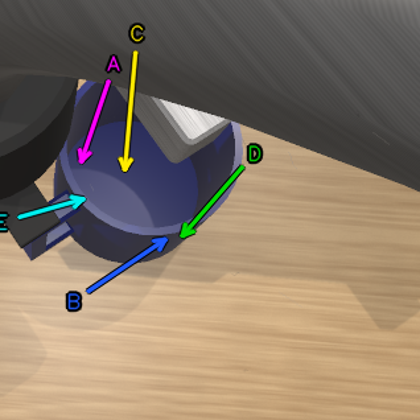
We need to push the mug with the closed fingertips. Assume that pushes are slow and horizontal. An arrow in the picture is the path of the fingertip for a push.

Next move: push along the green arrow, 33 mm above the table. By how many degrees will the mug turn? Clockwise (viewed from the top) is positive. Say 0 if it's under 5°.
33
